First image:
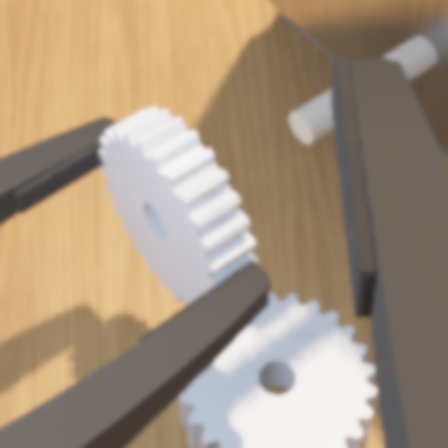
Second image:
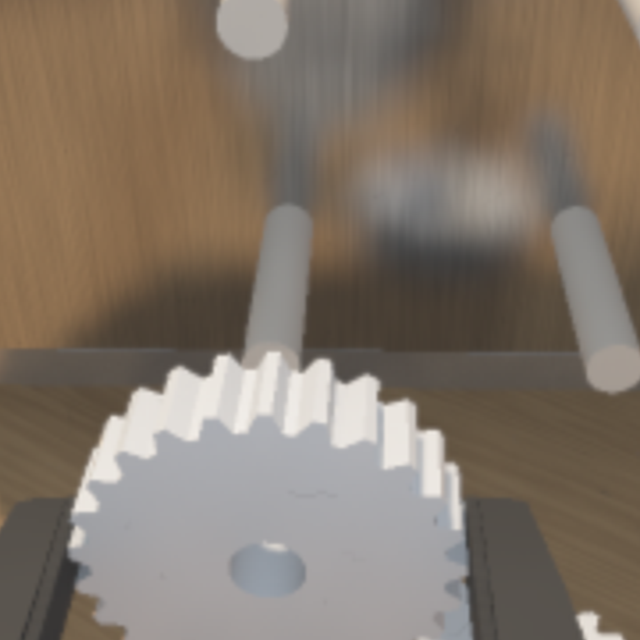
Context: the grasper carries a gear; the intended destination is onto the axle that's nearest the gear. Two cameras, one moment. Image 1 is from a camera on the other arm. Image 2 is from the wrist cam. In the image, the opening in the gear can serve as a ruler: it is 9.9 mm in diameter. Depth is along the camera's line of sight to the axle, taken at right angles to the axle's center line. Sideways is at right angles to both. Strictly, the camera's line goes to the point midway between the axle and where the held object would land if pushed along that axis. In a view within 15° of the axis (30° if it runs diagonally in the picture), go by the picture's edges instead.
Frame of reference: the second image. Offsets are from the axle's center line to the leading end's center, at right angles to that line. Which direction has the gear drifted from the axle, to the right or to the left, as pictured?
It has drifted to the right.
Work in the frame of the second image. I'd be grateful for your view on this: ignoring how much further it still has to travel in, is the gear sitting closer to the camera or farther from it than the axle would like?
closer
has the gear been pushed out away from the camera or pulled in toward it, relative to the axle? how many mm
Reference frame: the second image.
pulled in toward the camera, 5.5 mm
